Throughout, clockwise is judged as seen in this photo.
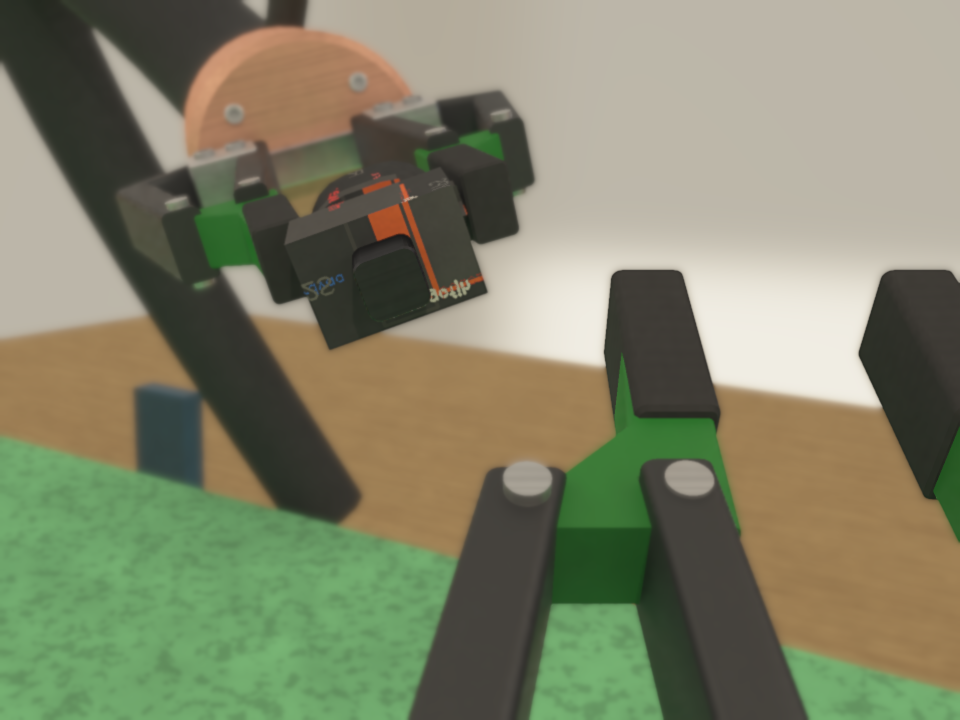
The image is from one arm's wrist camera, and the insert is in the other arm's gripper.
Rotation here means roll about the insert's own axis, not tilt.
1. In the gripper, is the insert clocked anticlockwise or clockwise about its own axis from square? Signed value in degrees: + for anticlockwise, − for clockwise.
6
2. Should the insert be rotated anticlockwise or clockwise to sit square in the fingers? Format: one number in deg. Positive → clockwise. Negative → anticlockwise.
6
